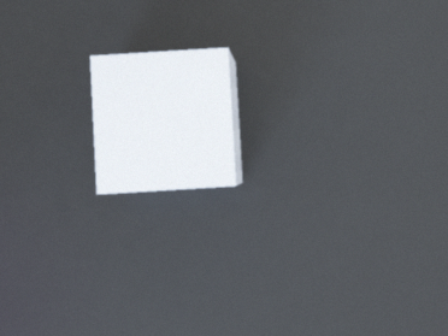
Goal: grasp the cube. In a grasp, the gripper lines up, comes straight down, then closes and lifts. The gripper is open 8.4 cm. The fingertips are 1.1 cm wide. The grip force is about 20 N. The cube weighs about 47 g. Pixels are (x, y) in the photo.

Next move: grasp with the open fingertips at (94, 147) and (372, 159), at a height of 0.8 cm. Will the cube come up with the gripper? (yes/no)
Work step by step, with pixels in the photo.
Way in: clear.
The fingers overlap it by 2.9 cm from their tips.
Width at the pads: 3.9 cm
Once gripped, the pads press on it about 5° from head-on.
Weight: about 47 g
Center of mass: (171, 123), 0.8 cm horizontally from the middle of where it's gripped
The pads can hold that.
Answer: yes
